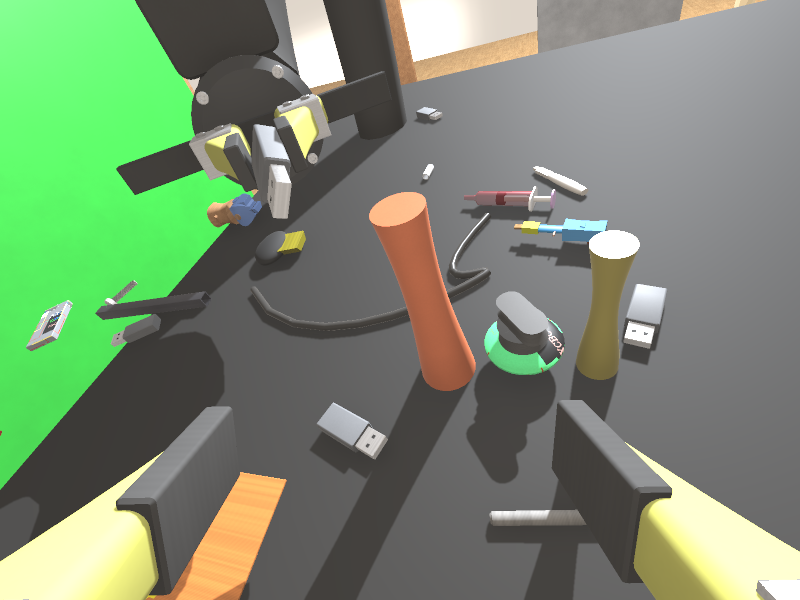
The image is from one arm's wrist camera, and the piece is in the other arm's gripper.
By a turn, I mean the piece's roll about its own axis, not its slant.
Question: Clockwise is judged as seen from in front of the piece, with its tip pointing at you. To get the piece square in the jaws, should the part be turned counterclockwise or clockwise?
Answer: counterclockwise
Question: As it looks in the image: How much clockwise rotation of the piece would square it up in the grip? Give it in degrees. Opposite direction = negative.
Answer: -29
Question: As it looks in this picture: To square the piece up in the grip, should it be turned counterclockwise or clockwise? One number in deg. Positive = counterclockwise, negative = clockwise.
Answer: 29
